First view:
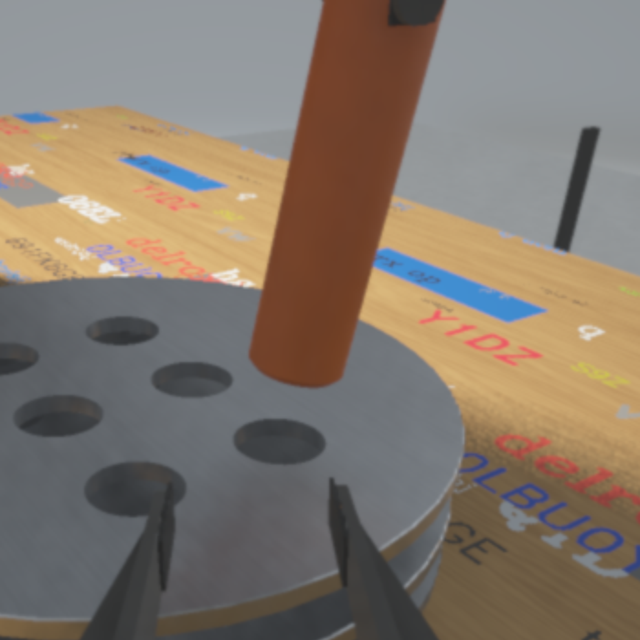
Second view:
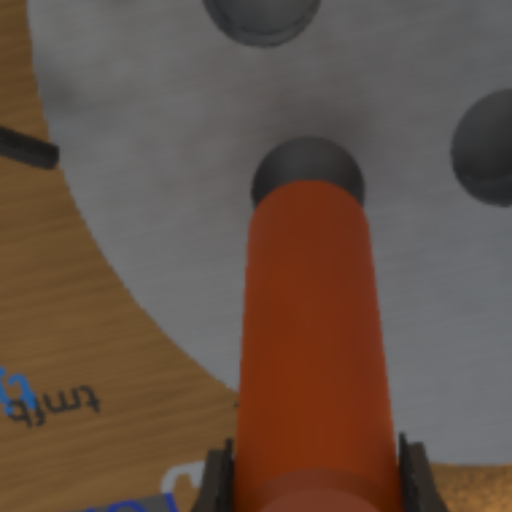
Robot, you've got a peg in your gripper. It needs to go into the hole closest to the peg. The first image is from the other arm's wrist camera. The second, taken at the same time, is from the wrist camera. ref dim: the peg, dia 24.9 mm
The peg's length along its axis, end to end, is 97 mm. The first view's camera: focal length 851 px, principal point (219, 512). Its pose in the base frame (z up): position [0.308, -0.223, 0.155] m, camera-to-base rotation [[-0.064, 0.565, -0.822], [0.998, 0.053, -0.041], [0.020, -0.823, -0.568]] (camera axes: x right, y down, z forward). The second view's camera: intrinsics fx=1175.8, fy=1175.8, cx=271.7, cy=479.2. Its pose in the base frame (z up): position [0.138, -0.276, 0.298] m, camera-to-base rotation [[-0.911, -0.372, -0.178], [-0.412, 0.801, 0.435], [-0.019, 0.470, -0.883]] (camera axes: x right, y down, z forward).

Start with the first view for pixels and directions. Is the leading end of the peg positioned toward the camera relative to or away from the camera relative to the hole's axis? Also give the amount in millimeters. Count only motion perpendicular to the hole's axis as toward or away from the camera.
away, 1.2 mm
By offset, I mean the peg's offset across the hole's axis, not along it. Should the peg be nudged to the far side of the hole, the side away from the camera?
No
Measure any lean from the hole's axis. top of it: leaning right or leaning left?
right
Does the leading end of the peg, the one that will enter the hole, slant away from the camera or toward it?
toward
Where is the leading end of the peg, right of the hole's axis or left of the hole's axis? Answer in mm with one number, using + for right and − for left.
2.5
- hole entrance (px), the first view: (279, 440)
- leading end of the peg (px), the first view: (294, 371)
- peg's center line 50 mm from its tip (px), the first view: (343, 167)
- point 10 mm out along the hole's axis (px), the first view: (281, 407)
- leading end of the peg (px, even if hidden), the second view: (308, 233)
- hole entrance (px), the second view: (308, 194)
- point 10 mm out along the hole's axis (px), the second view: (308, 206)
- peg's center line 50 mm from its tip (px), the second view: (312, 365)
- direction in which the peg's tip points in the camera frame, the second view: [0.01, -0.62, 0.79]
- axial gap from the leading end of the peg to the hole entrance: 20.0 mm
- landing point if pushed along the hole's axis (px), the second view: (307, 207)
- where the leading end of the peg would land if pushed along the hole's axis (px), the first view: (288, 439)
